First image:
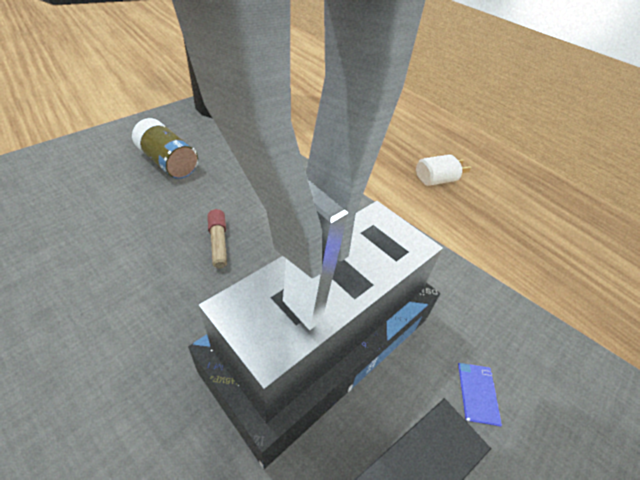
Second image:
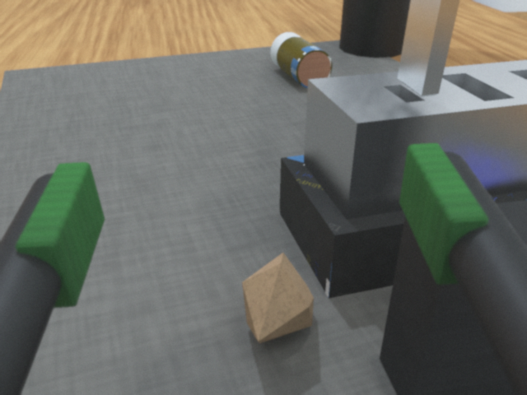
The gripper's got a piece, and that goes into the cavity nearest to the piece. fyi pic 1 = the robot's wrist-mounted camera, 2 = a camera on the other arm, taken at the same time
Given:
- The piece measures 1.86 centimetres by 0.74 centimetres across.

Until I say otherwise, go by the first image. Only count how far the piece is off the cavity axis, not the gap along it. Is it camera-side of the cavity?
Yes.
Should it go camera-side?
No.
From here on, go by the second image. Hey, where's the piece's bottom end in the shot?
(416, 87)
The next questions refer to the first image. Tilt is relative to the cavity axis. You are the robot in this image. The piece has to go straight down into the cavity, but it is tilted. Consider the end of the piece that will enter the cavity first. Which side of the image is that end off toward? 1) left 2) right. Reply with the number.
1
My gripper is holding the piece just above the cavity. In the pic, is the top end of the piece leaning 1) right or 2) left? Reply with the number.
1
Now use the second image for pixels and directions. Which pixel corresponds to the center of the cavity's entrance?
(403, 93)
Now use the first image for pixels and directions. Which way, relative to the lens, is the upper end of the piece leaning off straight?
Toward the lens
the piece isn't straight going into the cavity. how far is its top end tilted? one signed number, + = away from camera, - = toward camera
-2°
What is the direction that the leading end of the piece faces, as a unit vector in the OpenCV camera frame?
[-0.11, 0.66, 0.74]
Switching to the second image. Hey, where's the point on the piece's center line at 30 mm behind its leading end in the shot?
(432, 9)
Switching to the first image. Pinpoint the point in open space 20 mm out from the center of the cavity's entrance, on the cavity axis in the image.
(290, 280)
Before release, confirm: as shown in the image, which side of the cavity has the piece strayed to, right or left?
Right
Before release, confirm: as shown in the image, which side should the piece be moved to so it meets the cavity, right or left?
Left
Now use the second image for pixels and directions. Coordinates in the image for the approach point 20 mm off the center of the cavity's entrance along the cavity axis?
(411, 44)
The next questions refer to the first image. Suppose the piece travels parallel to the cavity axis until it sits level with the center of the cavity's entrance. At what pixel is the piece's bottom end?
(301, 317)
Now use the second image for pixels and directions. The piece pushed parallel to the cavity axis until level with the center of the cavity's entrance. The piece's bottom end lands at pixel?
(414, 100)
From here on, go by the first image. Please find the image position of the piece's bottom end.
(302, 311)
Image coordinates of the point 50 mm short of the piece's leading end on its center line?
(313, 237)
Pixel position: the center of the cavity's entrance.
(289, 306)
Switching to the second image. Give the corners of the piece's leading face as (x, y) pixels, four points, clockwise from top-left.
(400, 80), (412, 79), (434, 95), (421, 96)
